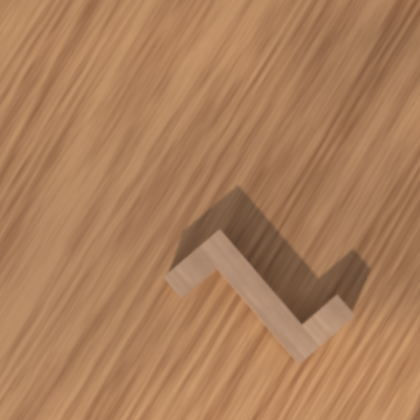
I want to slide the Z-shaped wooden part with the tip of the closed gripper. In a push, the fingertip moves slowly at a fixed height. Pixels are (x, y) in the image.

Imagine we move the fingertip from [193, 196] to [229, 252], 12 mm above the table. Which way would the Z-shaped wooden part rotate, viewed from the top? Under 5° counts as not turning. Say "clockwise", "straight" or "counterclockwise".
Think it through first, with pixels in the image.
In the image, it goes mostly down.
The center of mass is at [259, 296].
The push's line passes through the center of mass.
Pushing down, through the center of mass, slides it with almost no turn.
Answer: straight
